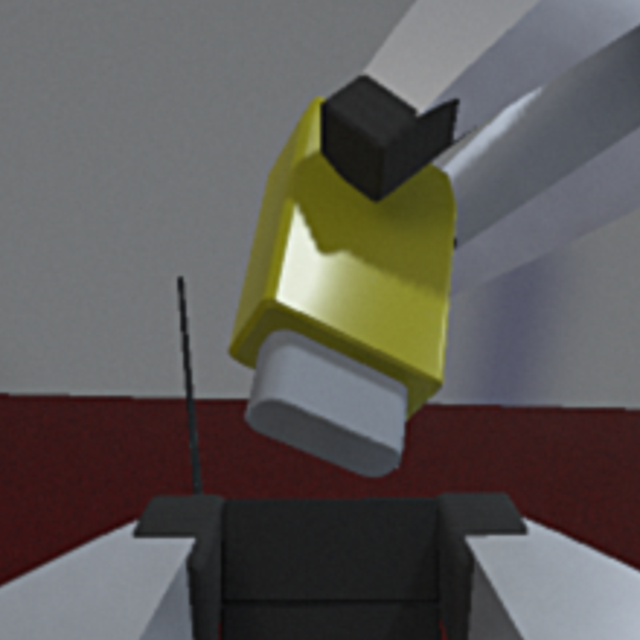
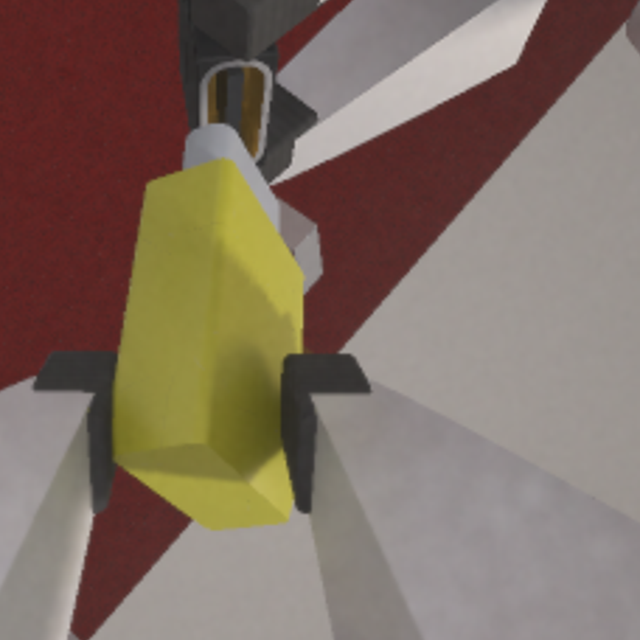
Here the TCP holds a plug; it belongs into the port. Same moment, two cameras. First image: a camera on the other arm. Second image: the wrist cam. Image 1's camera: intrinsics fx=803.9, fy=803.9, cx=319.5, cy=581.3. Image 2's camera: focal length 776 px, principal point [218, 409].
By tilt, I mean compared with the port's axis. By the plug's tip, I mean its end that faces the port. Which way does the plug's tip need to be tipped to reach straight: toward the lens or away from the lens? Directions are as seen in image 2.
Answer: Toward the lens, by 10°.
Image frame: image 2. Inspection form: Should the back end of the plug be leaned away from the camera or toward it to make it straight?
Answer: The back end should be leaned 10° away from the camera.
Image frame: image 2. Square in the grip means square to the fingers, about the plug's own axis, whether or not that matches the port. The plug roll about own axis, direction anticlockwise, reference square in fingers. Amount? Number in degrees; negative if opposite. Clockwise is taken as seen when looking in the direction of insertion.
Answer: 28
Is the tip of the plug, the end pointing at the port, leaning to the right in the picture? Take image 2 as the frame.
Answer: Yes
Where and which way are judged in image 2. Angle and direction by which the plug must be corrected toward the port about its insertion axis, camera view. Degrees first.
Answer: 28° clockwise
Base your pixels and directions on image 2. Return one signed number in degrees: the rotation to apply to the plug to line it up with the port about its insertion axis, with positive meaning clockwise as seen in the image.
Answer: 28
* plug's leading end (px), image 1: [324, 440]
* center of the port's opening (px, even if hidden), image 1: [329, 513]
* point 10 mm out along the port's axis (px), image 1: [329, 437]
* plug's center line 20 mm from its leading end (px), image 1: [342, 323]
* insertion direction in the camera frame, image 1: [0.00, 0.98, -0.22]
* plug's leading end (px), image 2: [235, 176]
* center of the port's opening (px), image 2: [234, 119]
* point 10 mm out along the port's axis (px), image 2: [244, 171]
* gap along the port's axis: 10 mm
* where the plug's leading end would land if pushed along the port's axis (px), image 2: [225, 123]
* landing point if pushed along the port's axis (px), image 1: [324, 516]
